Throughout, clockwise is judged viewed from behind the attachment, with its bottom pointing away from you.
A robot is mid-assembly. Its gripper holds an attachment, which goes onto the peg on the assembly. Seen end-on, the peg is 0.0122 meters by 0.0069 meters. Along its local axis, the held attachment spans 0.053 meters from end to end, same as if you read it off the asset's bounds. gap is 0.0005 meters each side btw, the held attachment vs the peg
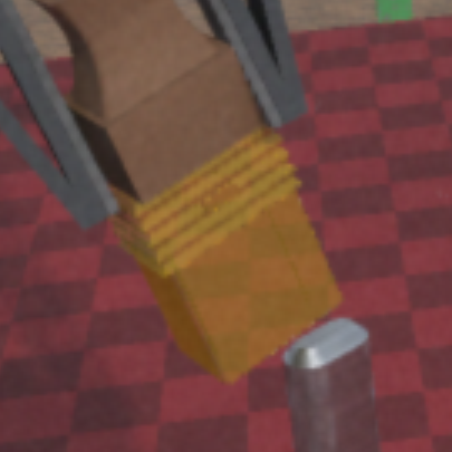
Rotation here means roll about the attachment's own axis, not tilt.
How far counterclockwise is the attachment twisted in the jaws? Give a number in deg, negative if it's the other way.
12

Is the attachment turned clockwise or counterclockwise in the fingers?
counterclockwise
